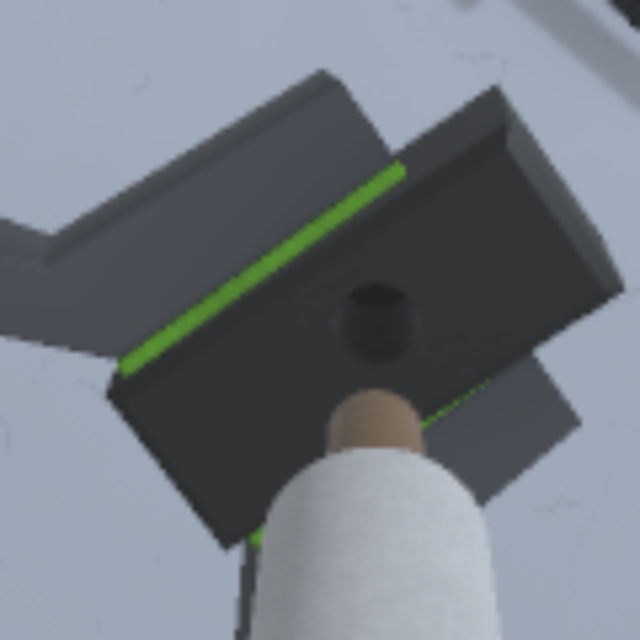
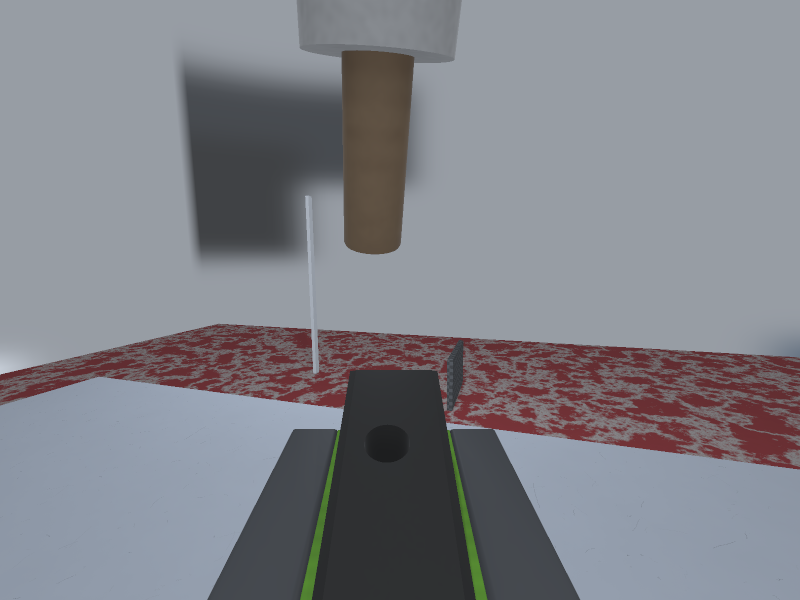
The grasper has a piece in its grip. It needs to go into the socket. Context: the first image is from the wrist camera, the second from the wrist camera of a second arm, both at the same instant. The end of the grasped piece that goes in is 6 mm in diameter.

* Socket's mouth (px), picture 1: (376,324)
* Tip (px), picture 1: (374,432)
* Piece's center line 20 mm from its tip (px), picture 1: (374,582)
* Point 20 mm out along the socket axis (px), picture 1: (375,407)
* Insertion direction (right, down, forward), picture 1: [0.00, -0.25, 0.97]
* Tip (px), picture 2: (372,243)
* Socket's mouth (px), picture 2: (387,442)
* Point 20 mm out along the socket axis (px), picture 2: (385,325)
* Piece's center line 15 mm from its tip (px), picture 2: (377,75)
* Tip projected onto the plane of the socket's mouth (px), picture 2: (378,437)
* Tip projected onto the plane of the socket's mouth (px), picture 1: (377,304)

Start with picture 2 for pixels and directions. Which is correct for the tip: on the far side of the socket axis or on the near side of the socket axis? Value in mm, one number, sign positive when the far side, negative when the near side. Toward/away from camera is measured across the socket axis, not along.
1.0

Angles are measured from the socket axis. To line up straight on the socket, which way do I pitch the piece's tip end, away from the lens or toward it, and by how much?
Toward the lens, 2°

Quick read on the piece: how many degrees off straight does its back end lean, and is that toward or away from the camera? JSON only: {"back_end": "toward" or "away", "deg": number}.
{"back_end": "toward", "deg": 2}
